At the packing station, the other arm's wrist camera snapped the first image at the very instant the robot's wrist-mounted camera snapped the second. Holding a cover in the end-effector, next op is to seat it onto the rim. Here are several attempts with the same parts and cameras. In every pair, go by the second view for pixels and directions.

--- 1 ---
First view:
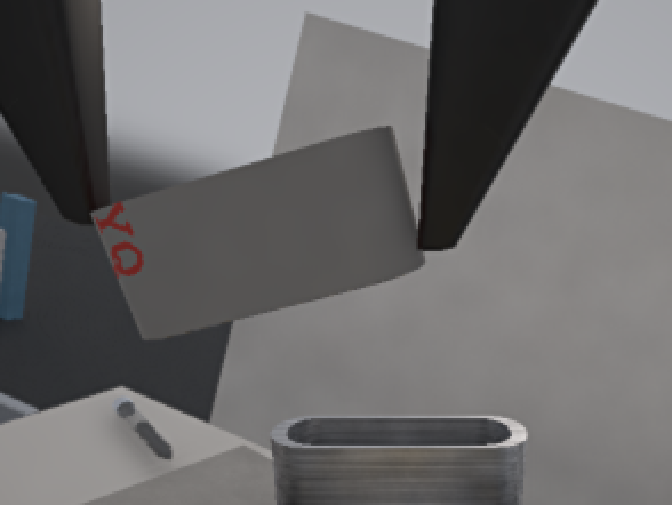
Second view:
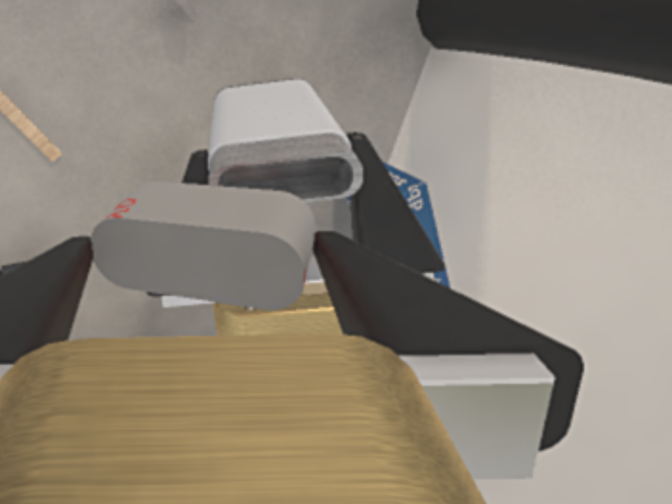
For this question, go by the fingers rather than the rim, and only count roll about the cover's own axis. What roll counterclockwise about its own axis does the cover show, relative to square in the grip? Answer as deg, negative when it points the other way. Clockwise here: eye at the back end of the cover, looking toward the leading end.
2
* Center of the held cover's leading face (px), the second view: (216, 218)
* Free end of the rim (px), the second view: (284, 181)
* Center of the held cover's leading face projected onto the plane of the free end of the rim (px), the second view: (218, 183)

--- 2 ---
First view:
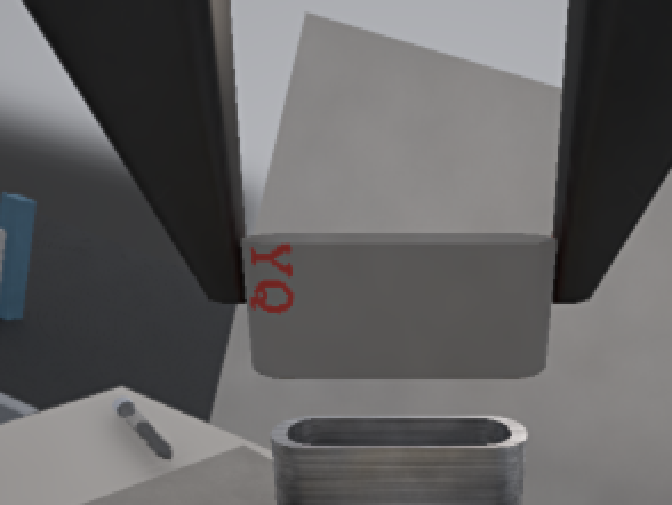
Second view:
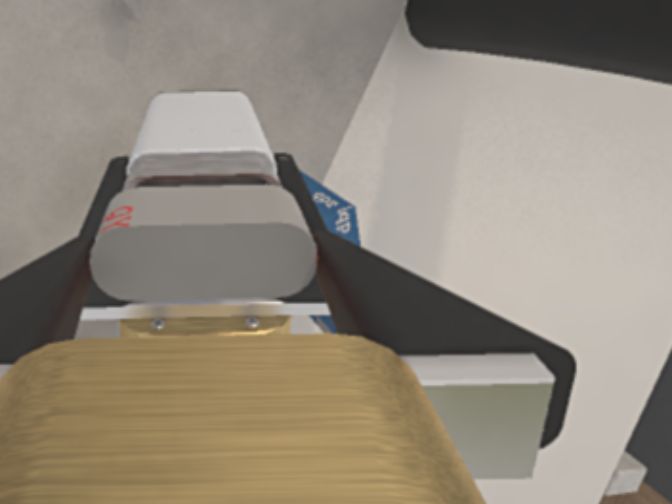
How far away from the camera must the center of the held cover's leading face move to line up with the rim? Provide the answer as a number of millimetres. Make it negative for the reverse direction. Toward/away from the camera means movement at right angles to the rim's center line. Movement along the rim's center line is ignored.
0.0
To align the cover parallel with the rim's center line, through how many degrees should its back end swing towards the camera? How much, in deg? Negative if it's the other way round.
0
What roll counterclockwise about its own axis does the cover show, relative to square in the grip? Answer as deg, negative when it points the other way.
0
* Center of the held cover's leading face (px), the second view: (202, 219)
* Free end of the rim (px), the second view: (202, 198)
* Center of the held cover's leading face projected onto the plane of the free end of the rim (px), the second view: (202, 198)
